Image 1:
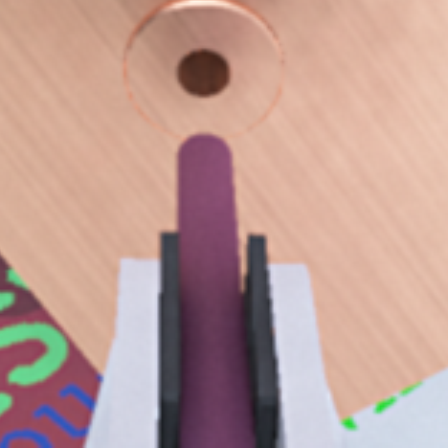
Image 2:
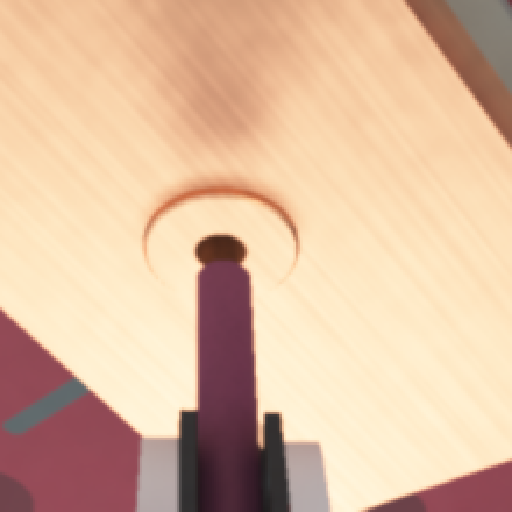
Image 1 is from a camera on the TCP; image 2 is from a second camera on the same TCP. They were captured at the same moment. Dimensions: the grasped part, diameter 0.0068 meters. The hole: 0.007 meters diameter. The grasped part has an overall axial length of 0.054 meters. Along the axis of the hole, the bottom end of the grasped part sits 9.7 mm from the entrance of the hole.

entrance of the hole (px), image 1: (203, 73)
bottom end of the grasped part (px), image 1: (204, 157)
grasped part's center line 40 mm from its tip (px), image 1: (215, 417)
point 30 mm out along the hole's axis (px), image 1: (211, 224)
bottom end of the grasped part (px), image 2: (223, 279)
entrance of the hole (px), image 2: (220, 252)
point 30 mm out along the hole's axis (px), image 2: (225, 456)
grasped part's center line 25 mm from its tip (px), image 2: (228, 463)
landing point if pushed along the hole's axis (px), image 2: (222, 221)
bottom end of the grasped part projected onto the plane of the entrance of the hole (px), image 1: (202, 112)
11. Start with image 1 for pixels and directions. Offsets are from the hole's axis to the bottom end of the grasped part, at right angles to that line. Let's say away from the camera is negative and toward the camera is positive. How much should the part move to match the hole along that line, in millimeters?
+5.7 mm
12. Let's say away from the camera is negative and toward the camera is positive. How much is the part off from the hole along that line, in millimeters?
-5.7 mm
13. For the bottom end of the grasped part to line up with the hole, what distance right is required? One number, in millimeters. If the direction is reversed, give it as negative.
0.4
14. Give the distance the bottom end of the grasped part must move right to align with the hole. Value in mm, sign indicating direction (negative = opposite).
0.4
